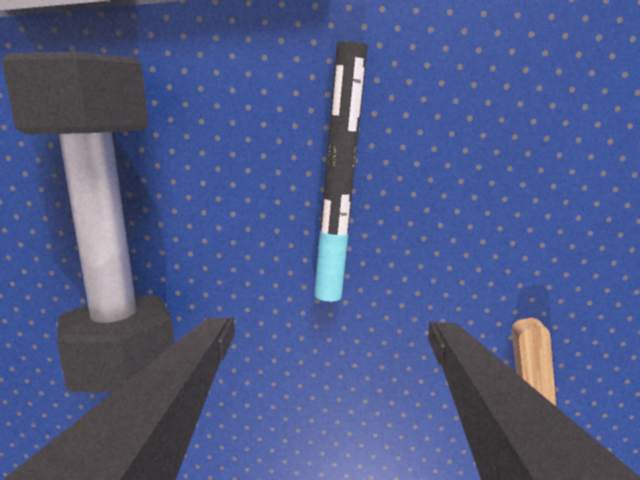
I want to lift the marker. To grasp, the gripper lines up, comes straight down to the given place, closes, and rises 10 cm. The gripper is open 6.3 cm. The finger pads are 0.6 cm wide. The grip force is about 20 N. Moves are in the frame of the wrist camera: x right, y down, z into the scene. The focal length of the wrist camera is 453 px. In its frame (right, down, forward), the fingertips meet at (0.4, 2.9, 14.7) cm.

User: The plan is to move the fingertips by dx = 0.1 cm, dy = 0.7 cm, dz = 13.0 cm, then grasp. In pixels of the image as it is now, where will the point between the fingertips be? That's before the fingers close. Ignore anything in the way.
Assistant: (327, 297)

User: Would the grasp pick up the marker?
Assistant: No

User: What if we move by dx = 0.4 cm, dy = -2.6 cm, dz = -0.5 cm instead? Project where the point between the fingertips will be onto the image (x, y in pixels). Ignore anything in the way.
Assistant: (343, 247)

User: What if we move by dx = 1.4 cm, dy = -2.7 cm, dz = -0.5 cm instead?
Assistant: (377, 244)
